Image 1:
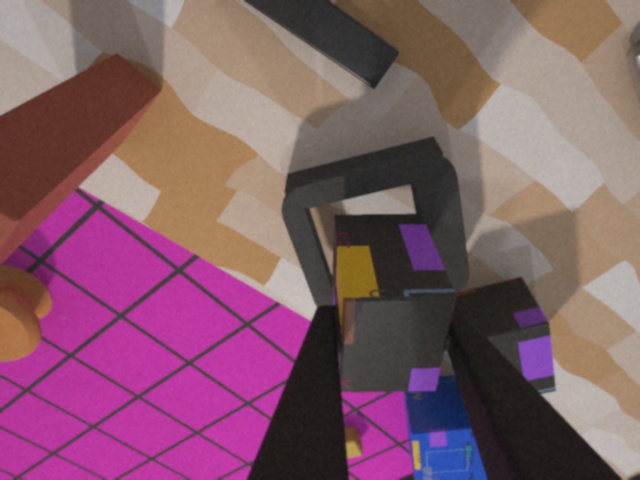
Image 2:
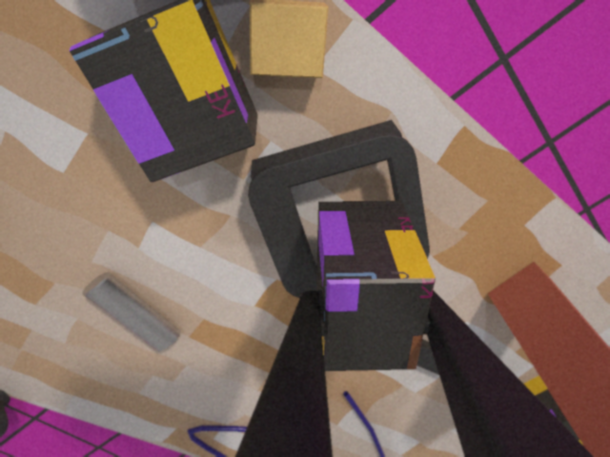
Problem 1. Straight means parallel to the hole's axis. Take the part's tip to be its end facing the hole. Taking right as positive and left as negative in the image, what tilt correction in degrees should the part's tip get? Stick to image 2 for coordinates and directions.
-2°
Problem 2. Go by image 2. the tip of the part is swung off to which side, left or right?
right
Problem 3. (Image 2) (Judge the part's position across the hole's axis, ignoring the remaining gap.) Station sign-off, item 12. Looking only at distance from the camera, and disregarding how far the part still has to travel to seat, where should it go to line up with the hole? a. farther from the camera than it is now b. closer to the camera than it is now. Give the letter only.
b
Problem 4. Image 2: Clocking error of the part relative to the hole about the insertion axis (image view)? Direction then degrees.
CW 16 deg
